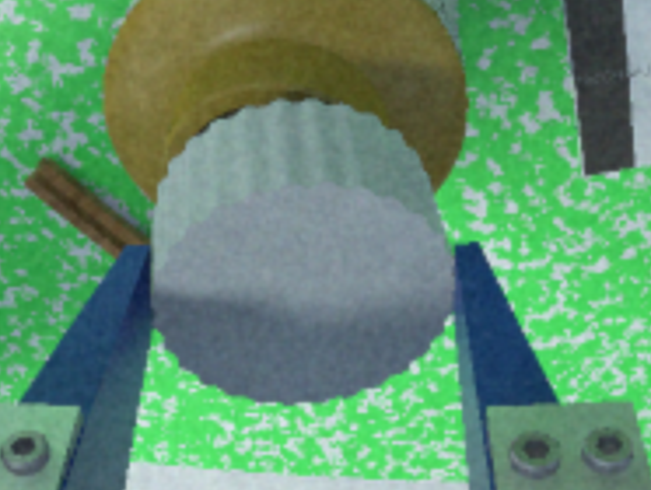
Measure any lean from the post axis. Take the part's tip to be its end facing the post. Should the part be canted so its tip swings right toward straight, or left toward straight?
Right
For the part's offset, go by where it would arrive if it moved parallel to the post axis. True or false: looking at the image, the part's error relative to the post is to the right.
True
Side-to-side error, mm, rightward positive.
3.9 mm
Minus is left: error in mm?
3.9 mm
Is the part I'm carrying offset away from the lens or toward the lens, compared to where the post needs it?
It's offset toward the lens.
